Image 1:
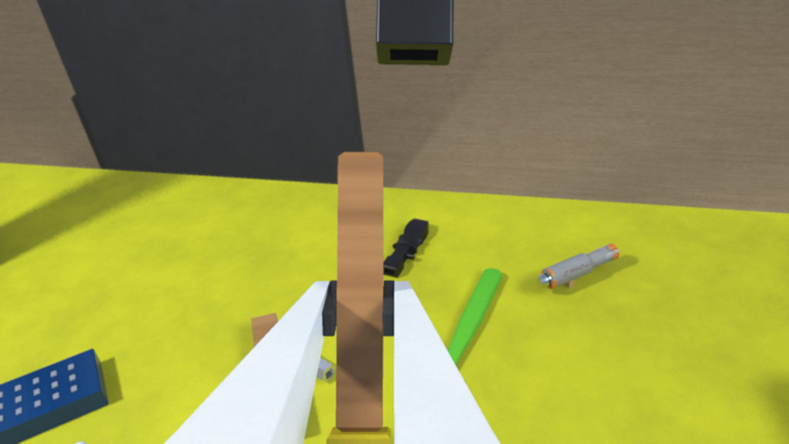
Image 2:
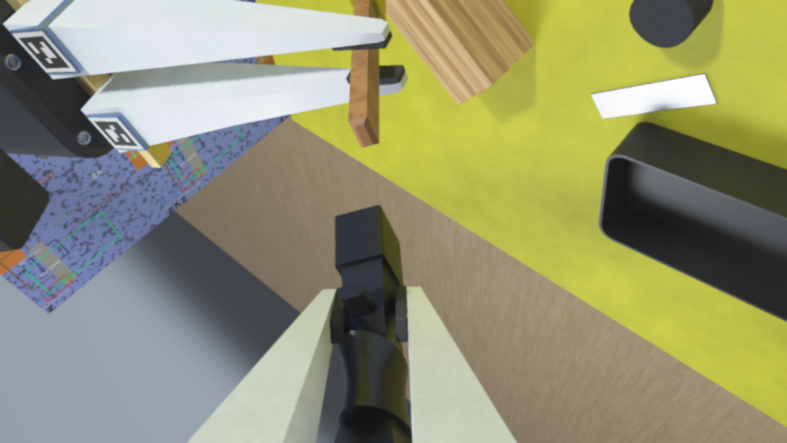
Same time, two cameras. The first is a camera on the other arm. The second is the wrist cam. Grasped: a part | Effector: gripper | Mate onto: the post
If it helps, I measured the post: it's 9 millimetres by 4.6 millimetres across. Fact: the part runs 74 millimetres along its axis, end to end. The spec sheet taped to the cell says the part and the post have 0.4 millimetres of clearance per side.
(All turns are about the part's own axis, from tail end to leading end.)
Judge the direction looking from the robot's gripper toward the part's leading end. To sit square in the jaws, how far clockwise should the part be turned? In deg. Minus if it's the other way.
+16.0
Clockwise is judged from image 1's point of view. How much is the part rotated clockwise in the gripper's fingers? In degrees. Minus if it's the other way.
+16.0
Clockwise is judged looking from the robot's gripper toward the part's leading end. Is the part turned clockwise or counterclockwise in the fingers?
counterclockwise
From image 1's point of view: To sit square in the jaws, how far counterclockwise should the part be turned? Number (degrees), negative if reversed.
+16.0
